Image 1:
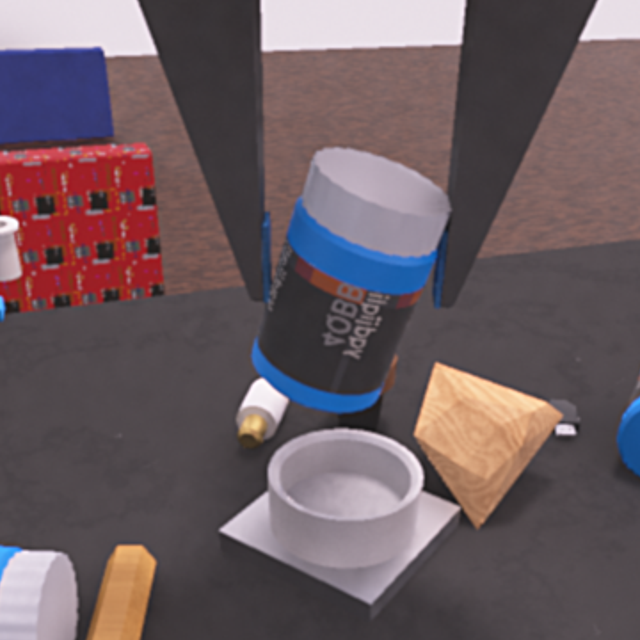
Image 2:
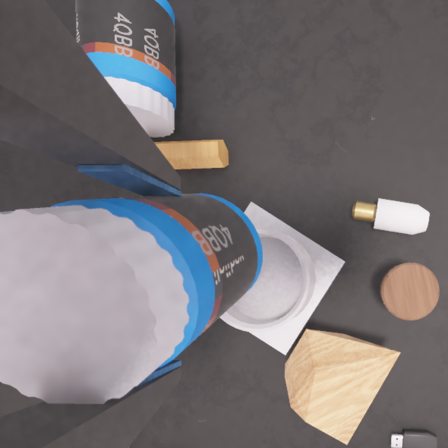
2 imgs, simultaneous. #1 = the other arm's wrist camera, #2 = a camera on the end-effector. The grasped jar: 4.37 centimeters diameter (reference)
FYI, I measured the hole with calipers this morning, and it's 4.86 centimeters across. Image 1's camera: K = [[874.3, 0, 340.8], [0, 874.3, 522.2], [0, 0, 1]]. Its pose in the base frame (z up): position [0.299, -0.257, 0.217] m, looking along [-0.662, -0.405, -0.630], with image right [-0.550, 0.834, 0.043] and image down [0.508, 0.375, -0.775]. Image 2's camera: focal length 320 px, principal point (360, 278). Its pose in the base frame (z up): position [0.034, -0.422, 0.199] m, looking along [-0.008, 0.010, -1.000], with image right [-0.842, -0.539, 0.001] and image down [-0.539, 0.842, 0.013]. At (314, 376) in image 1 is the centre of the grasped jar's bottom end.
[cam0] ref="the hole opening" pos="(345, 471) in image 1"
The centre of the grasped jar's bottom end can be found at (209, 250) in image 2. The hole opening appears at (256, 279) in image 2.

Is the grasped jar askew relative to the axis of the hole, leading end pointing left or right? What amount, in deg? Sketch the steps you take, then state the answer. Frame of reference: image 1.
Leading end at (314, 376)
50 mm back along its center line: (364, 235)
If it were straight, that would be at (319, 225)
The difference has a component of 46.0 px right
At about 3.41 px/mm, that's 46.0 / 3.41 = 13.5 mm
Its tail end leans asin(13.5 / 50) = 16° that way, so its leading end points left
So: Left, 16°

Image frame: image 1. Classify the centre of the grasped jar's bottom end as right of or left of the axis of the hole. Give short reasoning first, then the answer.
Leading end at (314, 376), hole at (345, 471)
Gap along the axis ≈ 41.8 mm
Pushed straight in, it lands at (312, 478)
Its miss has a component of 33.3 px left
Scale that way ≈ 2.77 px/mm
Offset = 33.3 / 2.77 = 12.0 mm
So: Left

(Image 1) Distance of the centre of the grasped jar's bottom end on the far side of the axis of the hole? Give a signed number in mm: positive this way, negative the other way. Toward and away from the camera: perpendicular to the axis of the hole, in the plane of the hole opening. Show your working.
Image 1: leading end at (314, 376), hole at (345, 471)
Image 2: leading end at (209, 250), hole at (256, 279)
Let g be the gap along the axis, d the offset away from image 1's camera, and s the offset to the right in image 1
s ≈ -12.0 mm
In image 1 it looks 30.8 mm out along the axis: 0.81 g + 0.58 d + 0.01 s = 30.8
In image 2 it looks 17.2 mm out along the axis: 0.31 g - 0.95 d + 0.04 s = 17.2
Solving: g = 41.7 mm, d = -5.0 mm
So: -5.0

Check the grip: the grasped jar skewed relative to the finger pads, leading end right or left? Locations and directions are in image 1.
Left
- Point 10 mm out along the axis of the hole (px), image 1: (347, 449)
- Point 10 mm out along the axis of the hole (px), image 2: (249, 279)
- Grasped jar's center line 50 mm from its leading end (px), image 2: (114, 290)
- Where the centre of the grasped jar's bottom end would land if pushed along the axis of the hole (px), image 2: (246, 256)
